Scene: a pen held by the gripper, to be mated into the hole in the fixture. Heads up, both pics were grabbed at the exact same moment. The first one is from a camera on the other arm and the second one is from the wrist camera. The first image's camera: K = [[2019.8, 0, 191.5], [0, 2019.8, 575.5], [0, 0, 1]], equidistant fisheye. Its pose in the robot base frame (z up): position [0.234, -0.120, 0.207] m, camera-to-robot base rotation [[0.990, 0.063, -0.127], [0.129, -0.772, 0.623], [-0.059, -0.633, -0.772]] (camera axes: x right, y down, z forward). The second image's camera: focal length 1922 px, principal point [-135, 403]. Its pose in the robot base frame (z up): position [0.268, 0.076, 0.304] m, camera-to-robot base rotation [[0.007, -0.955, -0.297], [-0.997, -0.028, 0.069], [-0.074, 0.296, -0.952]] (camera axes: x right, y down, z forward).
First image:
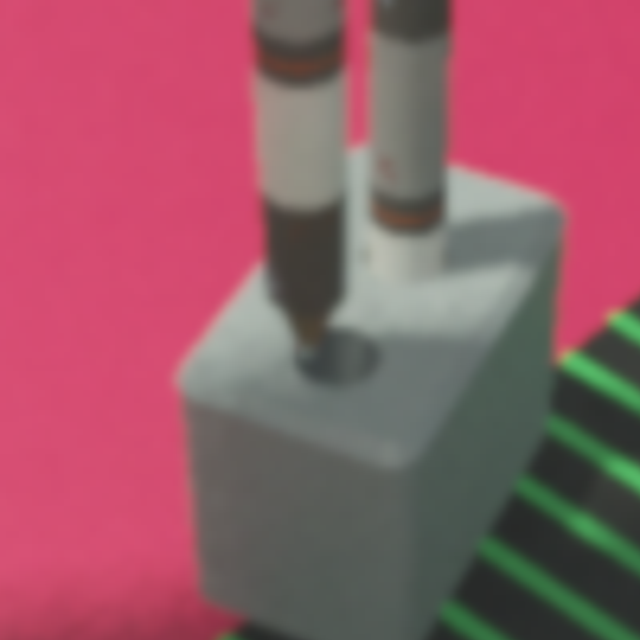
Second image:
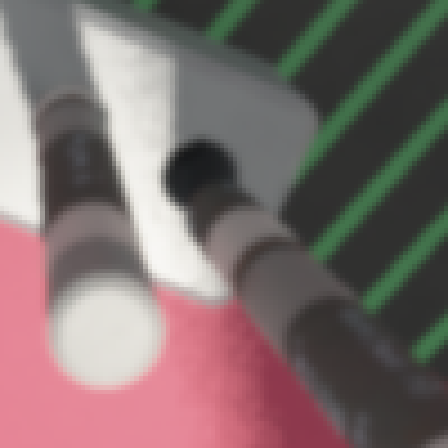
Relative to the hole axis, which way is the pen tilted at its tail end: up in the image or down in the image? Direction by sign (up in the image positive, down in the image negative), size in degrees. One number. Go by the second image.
0

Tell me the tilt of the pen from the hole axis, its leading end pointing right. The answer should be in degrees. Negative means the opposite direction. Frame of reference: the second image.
-4

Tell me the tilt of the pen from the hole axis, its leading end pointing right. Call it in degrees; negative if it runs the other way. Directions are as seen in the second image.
-4

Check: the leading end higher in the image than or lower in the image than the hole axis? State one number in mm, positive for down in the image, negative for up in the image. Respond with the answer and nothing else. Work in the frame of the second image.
3
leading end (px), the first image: [308, 357]
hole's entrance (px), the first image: [337, 354]
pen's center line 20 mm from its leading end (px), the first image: [305, 238]
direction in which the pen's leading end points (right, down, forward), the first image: [0.06, 0.57, 0.82]
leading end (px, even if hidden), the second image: [205, 200]
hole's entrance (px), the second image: [199, 177]
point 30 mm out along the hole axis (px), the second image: [222, 222]
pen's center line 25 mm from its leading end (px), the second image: [239, 238]
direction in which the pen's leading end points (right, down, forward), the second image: [0.00, -0.29, 0.96]
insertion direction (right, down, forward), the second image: [0.07, -0.30, 0.95]
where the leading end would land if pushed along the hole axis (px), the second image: [205, 200]
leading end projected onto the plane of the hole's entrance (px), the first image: [308, 358]

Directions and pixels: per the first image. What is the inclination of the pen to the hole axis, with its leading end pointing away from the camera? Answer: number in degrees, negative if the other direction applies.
4

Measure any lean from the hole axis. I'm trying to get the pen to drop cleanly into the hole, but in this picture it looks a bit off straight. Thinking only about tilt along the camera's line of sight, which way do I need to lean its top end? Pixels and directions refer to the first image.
Away from the camera
